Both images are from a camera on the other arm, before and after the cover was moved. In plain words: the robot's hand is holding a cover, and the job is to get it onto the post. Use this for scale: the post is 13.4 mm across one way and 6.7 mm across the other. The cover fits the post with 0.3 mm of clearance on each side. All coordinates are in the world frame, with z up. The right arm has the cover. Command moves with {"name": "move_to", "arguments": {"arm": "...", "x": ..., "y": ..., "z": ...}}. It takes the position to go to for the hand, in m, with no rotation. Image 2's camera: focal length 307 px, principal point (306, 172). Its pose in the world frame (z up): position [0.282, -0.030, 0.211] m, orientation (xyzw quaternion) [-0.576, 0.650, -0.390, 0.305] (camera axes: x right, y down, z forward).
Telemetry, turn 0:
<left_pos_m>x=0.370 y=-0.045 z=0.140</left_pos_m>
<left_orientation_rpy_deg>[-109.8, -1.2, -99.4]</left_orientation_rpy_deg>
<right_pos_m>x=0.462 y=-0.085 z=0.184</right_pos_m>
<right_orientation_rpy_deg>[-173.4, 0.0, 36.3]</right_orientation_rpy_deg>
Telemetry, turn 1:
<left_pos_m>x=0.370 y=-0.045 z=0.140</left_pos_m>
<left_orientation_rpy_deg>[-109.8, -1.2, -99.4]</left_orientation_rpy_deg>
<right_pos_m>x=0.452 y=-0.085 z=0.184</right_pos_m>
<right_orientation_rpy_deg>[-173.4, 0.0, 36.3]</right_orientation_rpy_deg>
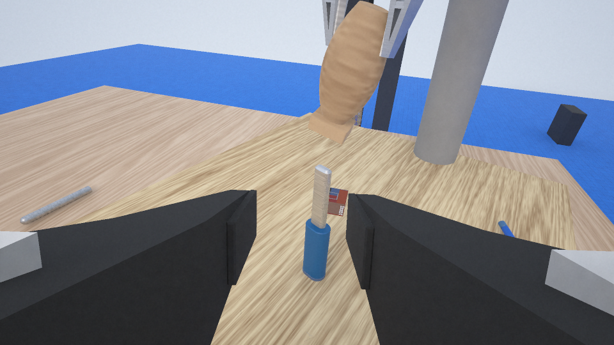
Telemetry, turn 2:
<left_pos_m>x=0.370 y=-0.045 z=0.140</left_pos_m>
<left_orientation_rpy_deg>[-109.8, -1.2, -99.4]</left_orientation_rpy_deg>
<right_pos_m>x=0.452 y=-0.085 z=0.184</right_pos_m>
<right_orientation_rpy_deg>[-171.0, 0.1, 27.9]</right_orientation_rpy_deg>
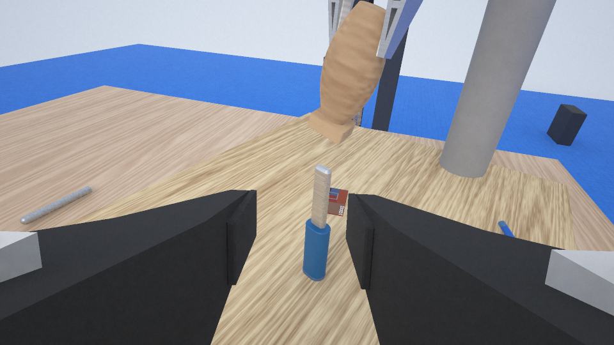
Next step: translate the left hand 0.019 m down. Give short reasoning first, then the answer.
Now at x=0.370 y=-0.045 z=0.140
Move by x=0.000 y=0.000 z=-0.019
x: 0.370 + 0.000 = 0.370
y: -0.045 + 0.000 = -0.045
z: 0.140 - 0.019 = 0.121
Final answer: {"name": "move_to", "arguments": {"arm": "left", "x": 0.370, "y": -0.045, "z": 0.121}}

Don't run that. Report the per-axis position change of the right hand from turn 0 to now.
x=-0.010 y=0.000 z=0.000
